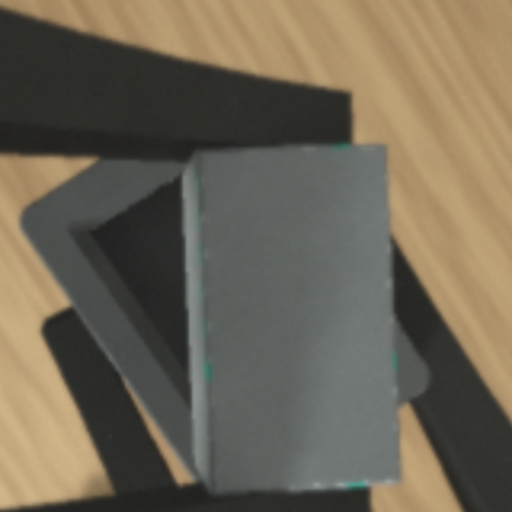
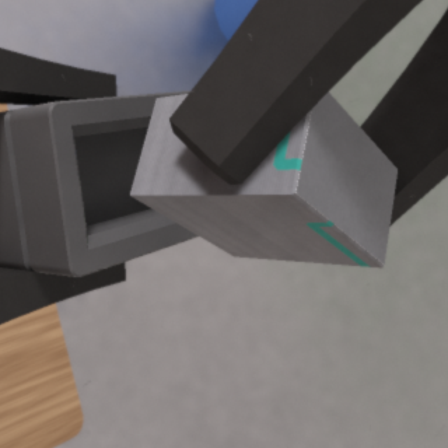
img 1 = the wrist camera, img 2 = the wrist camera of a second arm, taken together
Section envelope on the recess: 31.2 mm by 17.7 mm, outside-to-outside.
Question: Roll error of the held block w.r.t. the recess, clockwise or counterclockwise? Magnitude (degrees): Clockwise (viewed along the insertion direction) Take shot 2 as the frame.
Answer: Clockwise, 31.6°

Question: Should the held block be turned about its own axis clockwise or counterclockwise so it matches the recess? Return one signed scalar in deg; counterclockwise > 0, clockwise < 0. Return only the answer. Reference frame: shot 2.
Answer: 31.6

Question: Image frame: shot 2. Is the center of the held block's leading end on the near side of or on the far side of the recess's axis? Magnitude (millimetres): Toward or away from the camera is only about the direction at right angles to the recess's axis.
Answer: Near side, 2 mm

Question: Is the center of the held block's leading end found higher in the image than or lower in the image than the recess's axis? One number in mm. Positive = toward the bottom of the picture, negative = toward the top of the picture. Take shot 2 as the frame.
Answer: 2

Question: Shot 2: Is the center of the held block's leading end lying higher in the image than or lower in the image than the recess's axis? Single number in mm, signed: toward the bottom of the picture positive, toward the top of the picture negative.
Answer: 2

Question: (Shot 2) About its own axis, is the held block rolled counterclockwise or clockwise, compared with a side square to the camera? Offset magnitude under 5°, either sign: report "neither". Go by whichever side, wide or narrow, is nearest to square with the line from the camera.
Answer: Clockwise

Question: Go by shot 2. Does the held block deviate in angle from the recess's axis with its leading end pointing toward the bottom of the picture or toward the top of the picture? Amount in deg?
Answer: Up, 0.5°

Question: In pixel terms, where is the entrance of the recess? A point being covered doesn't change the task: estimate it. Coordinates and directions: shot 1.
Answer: (230, 301)

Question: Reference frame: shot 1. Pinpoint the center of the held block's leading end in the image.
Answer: (267, 315)

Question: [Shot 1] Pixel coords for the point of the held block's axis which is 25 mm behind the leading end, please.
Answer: (296, 317)

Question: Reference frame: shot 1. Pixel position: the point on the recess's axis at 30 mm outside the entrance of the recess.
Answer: (256, 309)

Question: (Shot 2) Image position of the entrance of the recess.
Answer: (148, 173)

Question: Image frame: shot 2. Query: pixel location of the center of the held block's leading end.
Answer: (196, 183)

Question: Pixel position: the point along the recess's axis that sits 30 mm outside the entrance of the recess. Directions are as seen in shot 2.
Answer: (286, 167)

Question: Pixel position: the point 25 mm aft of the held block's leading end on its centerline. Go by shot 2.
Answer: (331, 180)

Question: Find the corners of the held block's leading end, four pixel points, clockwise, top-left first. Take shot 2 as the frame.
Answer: (155, 101), (248, 174), (231, 253), (130, 194)

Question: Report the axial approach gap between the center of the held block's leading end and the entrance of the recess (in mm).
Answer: 14 mm

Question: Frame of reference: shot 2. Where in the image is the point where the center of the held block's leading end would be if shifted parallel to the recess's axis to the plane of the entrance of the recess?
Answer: (140, 184)

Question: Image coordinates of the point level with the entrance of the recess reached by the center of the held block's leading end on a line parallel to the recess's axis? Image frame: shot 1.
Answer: (255, 311)

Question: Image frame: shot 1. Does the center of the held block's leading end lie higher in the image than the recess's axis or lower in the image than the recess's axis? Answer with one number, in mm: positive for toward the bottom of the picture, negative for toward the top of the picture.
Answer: 1

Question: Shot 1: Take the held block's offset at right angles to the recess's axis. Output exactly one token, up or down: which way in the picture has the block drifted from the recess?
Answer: down
